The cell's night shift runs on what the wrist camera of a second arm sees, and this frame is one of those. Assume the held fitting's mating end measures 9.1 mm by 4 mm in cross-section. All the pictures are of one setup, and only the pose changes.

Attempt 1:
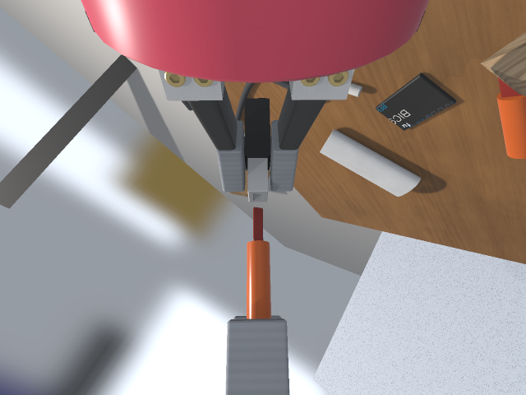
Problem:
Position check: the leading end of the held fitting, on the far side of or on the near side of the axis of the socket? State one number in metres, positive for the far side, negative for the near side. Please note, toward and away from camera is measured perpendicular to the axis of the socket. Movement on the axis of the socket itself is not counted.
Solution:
0.0000

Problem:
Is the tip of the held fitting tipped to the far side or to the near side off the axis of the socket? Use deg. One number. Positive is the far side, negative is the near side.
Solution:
0
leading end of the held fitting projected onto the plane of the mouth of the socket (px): [257, 197]
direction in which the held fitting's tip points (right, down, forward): [-0.01, -0.94, 0.34]
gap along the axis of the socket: 0.0060 m

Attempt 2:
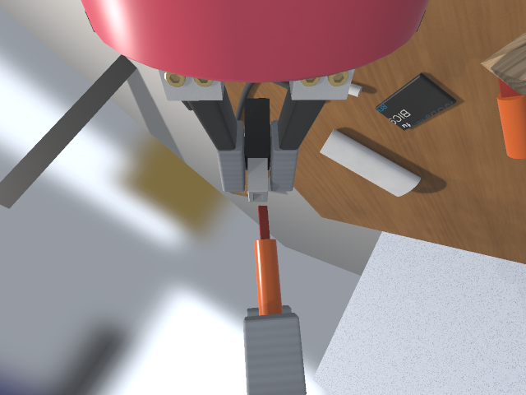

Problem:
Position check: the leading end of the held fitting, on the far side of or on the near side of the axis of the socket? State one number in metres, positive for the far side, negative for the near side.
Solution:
0.0011

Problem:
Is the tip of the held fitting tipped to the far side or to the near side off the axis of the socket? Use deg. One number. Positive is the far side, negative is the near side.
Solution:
-6
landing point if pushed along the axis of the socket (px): [262, 197]
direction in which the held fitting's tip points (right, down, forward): [-0.07, -0.97, 0.24]
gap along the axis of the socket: 0.0044 m

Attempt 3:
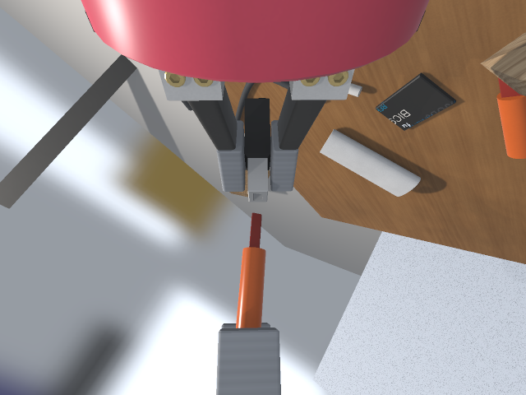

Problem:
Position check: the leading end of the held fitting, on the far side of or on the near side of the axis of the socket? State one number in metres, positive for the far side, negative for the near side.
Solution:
-0.0014

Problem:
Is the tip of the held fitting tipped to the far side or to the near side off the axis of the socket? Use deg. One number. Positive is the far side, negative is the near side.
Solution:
0
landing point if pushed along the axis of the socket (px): [256, 196]
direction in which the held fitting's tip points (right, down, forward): [0.07, -0.94, 0.34]
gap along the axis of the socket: 0.0090 m

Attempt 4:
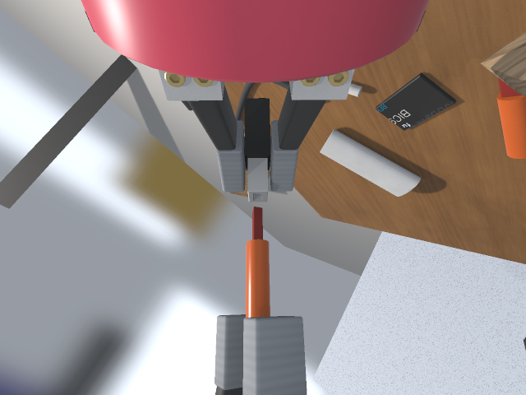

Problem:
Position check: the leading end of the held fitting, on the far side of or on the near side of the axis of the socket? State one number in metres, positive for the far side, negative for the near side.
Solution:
0.0015

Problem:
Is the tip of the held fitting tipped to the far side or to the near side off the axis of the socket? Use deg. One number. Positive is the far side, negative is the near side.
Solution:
1
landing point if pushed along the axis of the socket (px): [257, 198]
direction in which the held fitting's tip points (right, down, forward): [-0.01, -0.93, 0.36]
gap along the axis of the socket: 0.0054 m

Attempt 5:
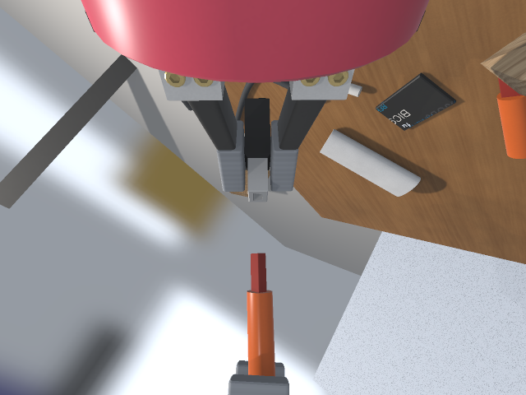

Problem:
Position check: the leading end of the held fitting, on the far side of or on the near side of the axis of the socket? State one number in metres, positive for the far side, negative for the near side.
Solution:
-0.0022

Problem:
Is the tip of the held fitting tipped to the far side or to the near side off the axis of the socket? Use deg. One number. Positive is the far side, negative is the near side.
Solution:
-8
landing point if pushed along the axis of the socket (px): [258, 195]
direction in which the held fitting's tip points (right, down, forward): [-0.03, -0.98, 0.21]
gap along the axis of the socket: 0.0249 m

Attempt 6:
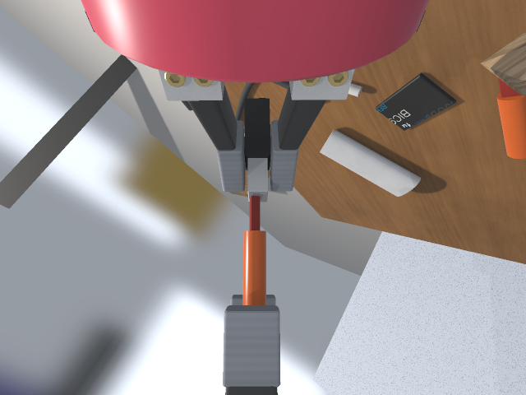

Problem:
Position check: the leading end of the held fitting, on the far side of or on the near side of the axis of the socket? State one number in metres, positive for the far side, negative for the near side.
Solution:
-0.0025

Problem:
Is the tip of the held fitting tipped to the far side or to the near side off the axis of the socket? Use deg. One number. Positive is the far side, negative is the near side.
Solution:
-11
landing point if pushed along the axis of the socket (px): [254, 195]
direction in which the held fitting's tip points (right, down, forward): [0.00, -0.99, 0.16]
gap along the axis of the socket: 0.0009 m

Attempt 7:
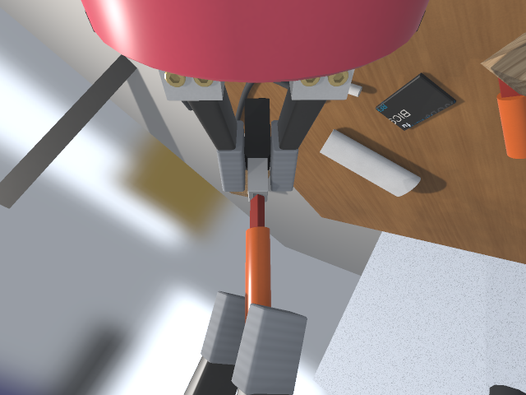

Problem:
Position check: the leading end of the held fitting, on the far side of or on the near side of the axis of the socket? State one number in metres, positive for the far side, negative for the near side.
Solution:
0.0000

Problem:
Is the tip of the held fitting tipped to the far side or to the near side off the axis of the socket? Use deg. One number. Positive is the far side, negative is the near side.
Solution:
0
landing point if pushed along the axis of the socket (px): [257, 197]
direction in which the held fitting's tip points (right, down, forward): [-0.01, -0.94, 0.33]
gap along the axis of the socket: 0.0003 m
